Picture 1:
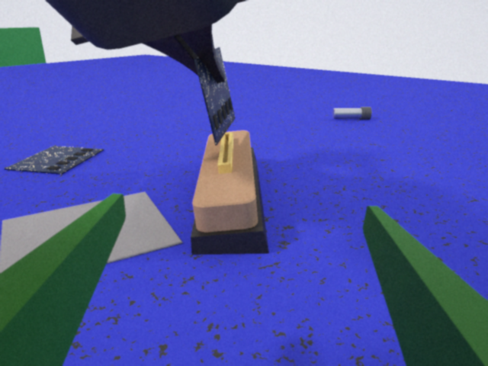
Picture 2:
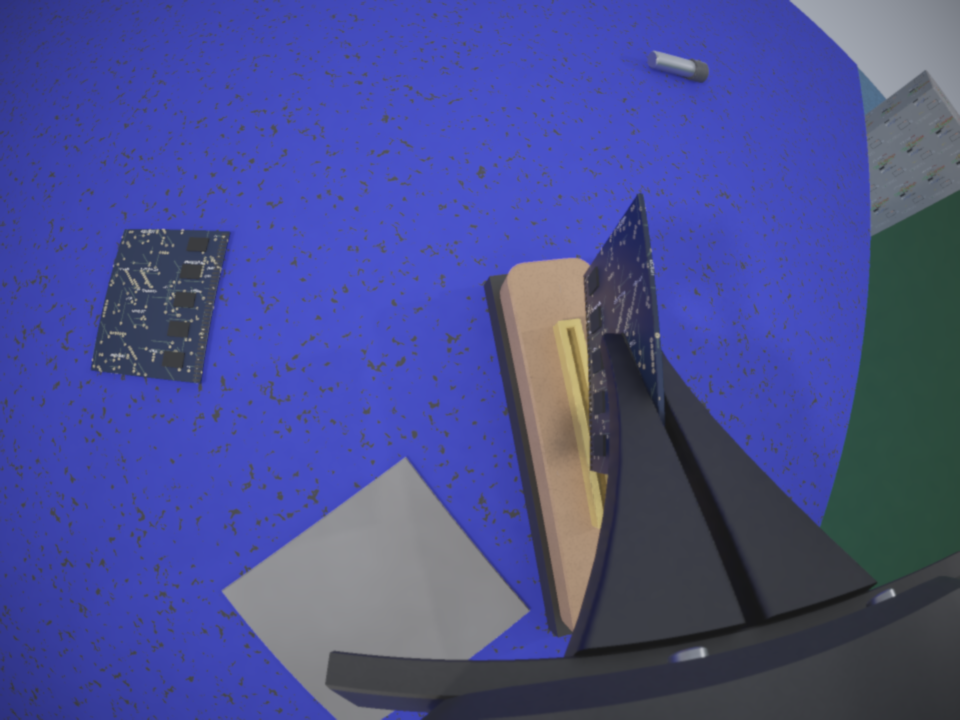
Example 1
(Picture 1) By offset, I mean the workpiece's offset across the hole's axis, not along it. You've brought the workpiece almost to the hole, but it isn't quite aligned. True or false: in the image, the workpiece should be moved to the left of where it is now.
True
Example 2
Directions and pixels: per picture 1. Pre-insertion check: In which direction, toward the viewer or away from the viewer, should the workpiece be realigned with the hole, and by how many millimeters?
Toward the viewer, 18.9 mm
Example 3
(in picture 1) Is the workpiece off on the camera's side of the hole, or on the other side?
the other side
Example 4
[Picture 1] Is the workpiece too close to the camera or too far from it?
Too far
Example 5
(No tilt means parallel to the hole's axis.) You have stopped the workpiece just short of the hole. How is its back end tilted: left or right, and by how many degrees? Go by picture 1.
Left, 6°
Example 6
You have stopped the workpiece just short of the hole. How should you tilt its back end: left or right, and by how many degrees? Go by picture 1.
Right, 6°
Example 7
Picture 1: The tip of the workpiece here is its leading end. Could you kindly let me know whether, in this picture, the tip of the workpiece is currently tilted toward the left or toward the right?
The tip is tilted toward the right.
